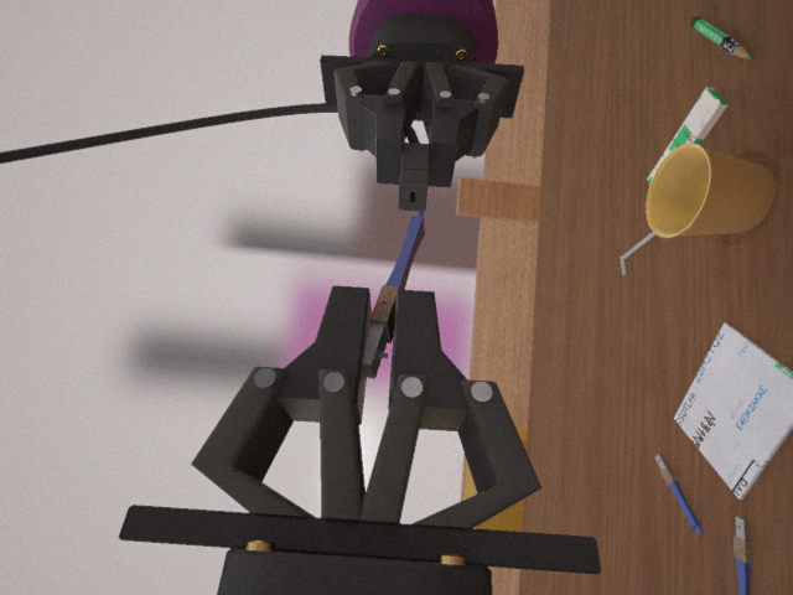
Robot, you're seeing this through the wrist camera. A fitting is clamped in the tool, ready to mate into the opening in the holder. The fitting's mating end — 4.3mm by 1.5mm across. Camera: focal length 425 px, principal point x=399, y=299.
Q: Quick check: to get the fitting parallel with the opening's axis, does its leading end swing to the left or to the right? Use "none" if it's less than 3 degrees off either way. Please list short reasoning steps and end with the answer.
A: Leading end at x=421, y=214
50 mm back along its center line: x=383, y=322
If it were straight, that would be at x=415, y=339
The difference has a component of 32.4 px to the left
At about 3.61 px/mm, that's 32.4 / 3.61 = 9.0 mm
Its back end leans asin(9.0 / 50) = 10° that way, so its leading end points to the right
=> left
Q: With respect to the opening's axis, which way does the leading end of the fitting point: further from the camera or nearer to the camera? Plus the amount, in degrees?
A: further, 7 degrees
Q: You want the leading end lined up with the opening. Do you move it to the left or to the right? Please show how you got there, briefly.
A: Leading end at x=421, y=214, opening at x=412, y=197
Gap along the axis ≈ 8.8 mm
Pushed straight in, it lands at x=422, y=197
Its miss has a component of 9.6 px to the right
Scale that way ≈ 2.77 px/mm
Offset = 9.6 / 2.77 = 3.5 mm
=> left
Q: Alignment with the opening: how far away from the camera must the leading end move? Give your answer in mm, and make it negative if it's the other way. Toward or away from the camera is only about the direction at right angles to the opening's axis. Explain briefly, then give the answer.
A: Leading end at x=421, y=214, opening at x=412, y=197
Gap along the axis ≈ 8.8 mm
Pushed straight in, it lands at x=422, y=197
Its miss has a component of 0.2 px nearer to the camera
Scale that way ≈ 2.15 px/mm
Offset = 0.2 / 2.15 = 0.1 mm
=> 0.1
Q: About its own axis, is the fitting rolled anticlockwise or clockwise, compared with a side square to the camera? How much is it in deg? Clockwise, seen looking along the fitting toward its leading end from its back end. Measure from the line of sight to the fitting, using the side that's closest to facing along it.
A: Hard to tell from this view: probably between 4 degrees anticlockwise and 36 degrees anticlockwise. I'd look again from closer, or from another side.
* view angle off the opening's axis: 41 degrees
